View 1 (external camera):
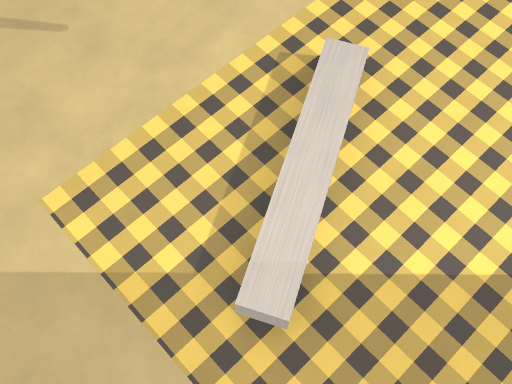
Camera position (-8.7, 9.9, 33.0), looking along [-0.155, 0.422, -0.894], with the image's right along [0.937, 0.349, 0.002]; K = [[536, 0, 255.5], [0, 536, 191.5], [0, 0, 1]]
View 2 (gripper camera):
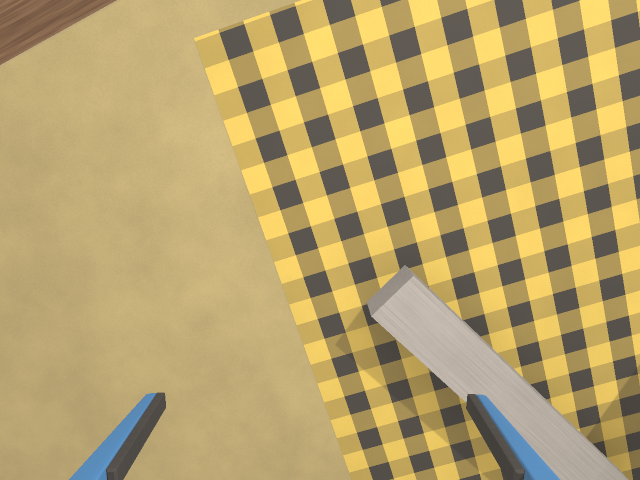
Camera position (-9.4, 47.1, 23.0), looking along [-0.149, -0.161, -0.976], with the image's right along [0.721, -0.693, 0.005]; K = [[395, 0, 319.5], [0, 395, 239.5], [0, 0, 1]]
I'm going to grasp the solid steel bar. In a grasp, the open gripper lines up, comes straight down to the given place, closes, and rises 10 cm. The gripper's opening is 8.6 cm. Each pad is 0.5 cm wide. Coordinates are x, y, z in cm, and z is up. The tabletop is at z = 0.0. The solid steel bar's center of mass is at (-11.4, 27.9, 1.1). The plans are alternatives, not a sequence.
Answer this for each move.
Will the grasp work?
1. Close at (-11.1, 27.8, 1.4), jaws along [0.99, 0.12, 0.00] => Yes.
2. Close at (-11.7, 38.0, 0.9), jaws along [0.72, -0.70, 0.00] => No.
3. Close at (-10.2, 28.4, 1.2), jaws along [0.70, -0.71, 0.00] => No.
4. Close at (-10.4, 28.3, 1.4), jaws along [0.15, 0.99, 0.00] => No.
